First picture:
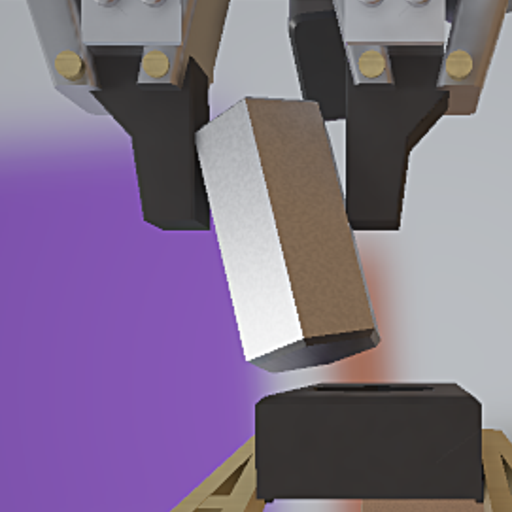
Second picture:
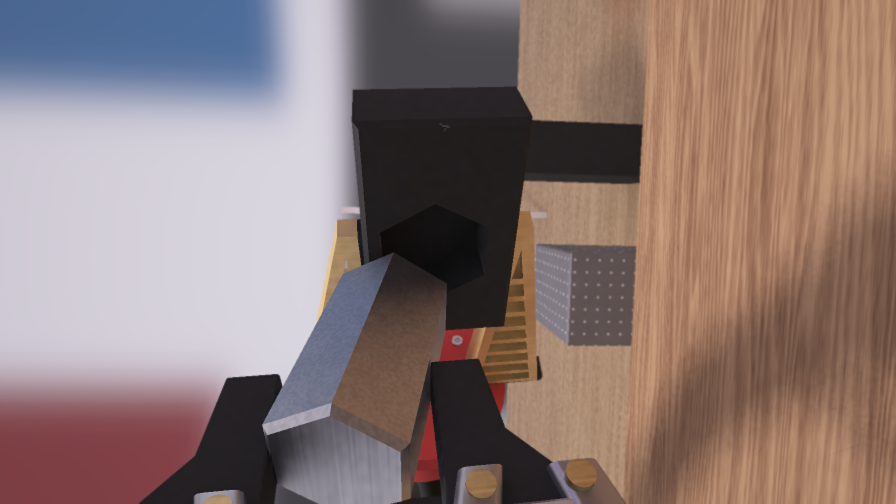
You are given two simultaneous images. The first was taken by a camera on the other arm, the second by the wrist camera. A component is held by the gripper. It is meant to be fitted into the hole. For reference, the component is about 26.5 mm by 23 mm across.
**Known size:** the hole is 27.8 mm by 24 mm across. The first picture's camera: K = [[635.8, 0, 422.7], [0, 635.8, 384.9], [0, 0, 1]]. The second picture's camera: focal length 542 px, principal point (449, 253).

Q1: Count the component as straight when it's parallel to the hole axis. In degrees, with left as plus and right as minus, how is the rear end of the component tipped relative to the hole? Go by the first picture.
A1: +13°
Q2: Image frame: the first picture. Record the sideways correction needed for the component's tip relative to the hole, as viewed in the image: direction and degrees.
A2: Left, 13°
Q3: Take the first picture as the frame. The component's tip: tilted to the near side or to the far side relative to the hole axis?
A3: near side
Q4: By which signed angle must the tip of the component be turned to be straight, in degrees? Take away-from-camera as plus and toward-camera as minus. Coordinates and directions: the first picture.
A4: +9°
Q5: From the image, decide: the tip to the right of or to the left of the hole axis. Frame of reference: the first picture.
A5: left
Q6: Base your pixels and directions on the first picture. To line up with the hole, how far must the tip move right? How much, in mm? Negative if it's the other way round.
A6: 10.0
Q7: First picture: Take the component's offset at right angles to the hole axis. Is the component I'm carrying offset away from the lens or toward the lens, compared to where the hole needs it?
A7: It's offset toward the lens.
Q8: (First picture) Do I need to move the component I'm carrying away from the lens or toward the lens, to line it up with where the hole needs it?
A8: I need to move it away from the lens.
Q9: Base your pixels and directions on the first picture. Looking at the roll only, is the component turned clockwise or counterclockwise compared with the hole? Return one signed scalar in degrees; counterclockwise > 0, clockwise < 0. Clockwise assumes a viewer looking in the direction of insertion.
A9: 0
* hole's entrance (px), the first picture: (372, 388)
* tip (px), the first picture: (319, 356)
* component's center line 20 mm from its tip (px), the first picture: (294, 253)
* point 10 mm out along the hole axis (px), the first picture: (372, 337)
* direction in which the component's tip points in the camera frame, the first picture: [0.25, 0.96, -0.09]
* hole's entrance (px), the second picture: (434, 254)
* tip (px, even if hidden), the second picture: (396, 299)
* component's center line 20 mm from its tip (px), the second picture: (374, 360)
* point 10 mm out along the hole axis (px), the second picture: (439, 284)
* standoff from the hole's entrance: 6.3 mm
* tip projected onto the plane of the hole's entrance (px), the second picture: (395, 281)
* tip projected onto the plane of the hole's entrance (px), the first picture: (319, 390)
